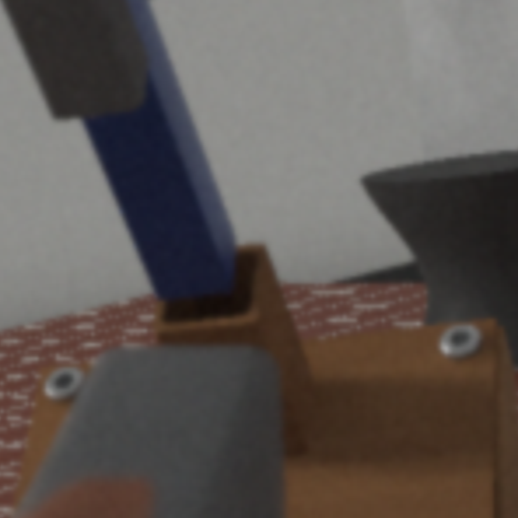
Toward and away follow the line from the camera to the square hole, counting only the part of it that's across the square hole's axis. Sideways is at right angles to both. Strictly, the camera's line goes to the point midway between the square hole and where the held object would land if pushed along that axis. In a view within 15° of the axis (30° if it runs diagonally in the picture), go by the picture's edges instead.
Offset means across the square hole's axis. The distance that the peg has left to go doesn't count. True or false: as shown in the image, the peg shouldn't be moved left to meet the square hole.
True
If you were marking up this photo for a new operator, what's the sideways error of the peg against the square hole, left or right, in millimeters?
Left, 1 mm
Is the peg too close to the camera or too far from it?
Too far
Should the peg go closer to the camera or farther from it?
Closer
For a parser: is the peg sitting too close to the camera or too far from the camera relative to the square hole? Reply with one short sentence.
It is too far from the camera.
